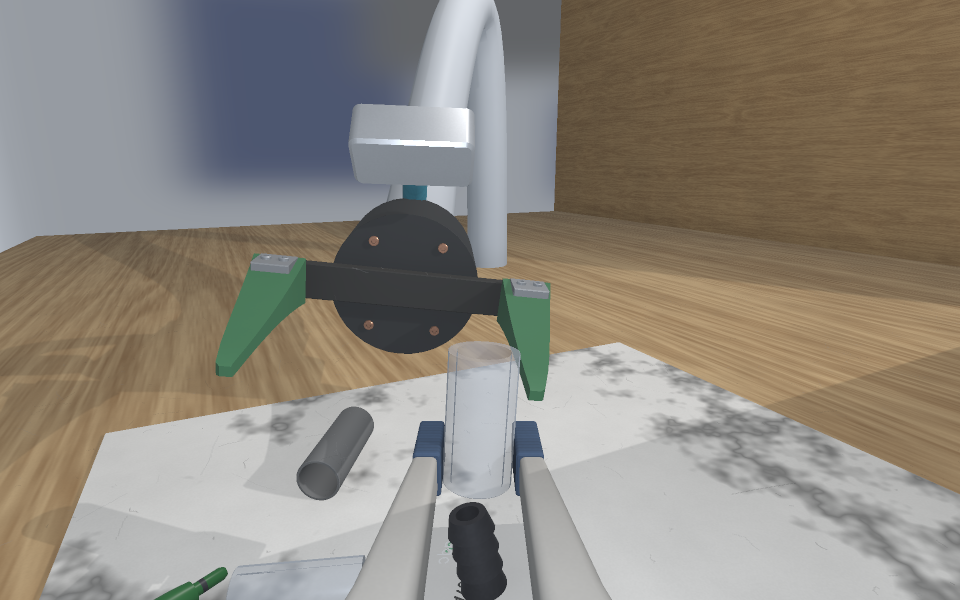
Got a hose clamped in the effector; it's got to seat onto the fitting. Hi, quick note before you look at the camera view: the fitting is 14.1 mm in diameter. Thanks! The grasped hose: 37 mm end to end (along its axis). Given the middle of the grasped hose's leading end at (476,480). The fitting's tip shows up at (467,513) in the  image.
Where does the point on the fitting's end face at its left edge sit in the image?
(448,518)
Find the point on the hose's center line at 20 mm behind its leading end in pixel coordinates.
(480,412)
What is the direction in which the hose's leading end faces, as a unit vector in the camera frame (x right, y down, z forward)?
[-0.06, 0.98, 0.20]
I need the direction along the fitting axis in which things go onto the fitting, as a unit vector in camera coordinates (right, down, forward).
[0.20, 0.96, 0.21]
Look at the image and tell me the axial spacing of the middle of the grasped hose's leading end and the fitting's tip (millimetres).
12.6
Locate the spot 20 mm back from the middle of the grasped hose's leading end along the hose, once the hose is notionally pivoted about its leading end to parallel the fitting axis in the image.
(461,414)
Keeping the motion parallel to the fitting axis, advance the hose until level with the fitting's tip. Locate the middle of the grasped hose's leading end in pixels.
(485,520)
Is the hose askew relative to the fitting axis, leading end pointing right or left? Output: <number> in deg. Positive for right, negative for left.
-14.6
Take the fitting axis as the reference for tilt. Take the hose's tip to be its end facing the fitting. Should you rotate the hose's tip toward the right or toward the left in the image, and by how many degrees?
Toward the right, 14.6°
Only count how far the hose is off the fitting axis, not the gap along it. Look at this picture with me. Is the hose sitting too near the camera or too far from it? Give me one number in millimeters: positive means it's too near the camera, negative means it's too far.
+5.5 mm
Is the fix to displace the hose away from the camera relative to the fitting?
Yes
